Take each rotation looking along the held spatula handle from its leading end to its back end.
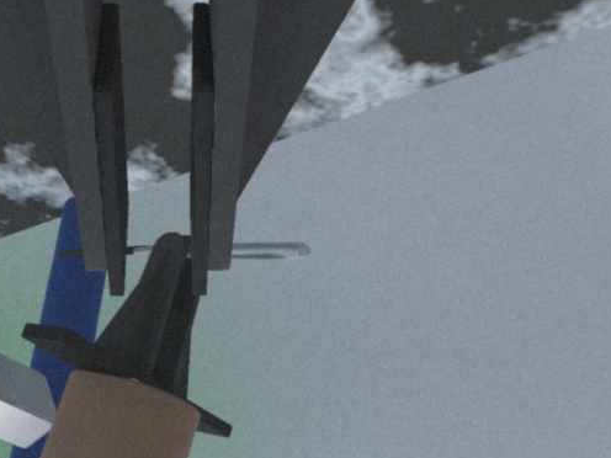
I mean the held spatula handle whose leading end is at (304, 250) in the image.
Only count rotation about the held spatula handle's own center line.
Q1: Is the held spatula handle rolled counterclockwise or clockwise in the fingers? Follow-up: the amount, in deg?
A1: 31° counterclockwise
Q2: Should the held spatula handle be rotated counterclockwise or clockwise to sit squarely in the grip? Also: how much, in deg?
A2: 31° clockwise
